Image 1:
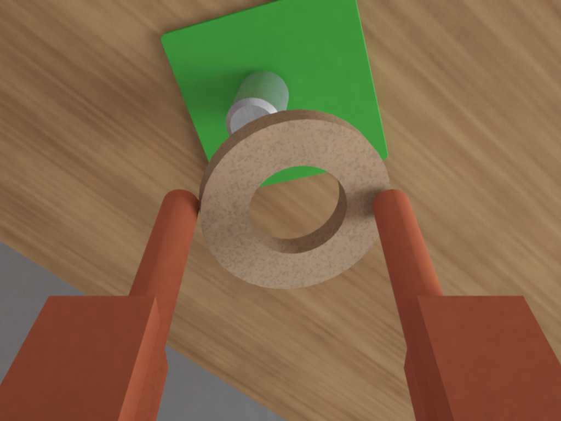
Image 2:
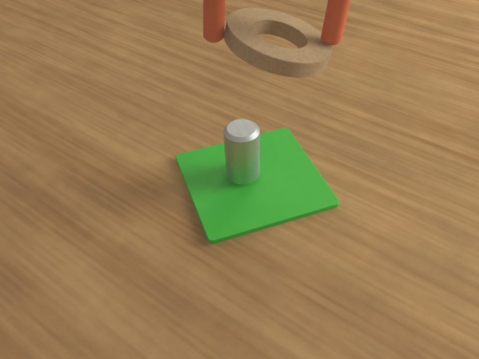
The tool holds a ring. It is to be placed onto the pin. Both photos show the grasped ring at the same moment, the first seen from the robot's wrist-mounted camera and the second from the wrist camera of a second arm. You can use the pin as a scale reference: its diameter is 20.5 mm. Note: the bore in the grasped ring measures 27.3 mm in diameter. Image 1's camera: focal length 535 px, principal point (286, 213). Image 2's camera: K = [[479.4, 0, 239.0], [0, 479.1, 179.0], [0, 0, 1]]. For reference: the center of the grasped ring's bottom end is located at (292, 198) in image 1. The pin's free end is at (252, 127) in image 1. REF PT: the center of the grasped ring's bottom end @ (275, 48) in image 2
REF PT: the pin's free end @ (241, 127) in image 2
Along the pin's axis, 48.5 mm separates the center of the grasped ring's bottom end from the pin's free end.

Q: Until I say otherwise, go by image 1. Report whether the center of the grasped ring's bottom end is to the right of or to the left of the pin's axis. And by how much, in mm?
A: 17.5 mm right

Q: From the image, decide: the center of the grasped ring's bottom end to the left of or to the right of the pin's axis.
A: right

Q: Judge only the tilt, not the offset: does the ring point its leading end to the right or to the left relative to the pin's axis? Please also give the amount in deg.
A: 15° left

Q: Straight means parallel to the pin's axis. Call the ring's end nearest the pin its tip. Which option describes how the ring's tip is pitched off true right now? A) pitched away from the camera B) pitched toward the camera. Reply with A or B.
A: A
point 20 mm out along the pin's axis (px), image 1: (244, 150)
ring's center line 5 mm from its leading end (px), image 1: (296, 206)
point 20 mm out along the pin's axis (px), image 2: (240, 97)
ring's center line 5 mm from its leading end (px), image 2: (278, 38)
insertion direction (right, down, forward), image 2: [0.03, 0.72, 0.70]
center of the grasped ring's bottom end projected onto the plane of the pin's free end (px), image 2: (273, 126)
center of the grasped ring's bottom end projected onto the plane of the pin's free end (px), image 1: (302, 130)

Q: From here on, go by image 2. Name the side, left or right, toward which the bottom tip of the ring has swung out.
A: left

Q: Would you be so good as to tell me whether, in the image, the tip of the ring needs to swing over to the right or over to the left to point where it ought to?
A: It needs to swing 16° over to the right.
